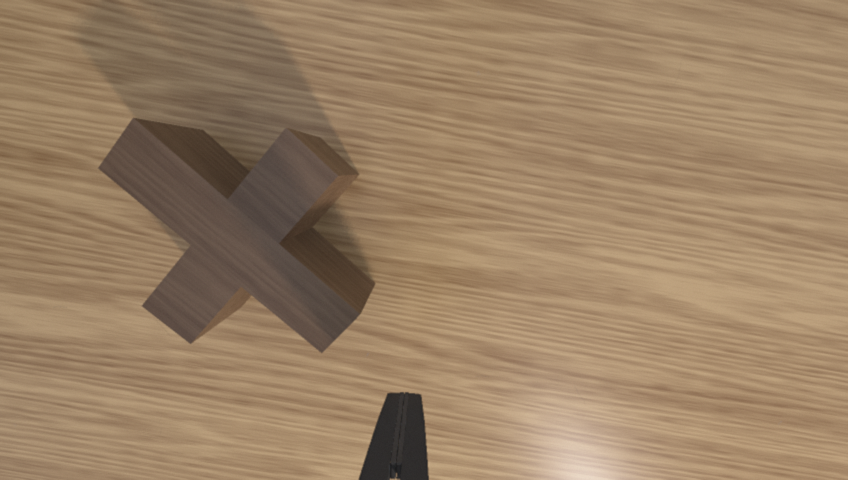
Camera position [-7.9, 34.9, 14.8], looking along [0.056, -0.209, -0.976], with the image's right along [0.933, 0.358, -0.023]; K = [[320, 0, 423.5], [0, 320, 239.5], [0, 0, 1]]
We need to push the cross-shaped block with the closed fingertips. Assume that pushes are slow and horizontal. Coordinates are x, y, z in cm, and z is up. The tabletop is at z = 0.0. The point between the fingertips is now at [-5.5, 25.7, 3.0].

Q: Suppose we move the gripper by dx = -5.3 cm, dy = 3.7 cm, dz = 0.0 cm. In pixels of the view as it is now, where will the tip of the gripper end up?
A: [308, 277]

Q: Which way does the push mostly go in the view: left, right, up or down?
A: up

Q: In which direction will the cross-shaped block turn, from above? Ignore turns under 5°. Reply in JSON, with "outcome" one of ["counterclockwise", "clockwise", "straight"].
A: {"outcome": "counterclockwise"}
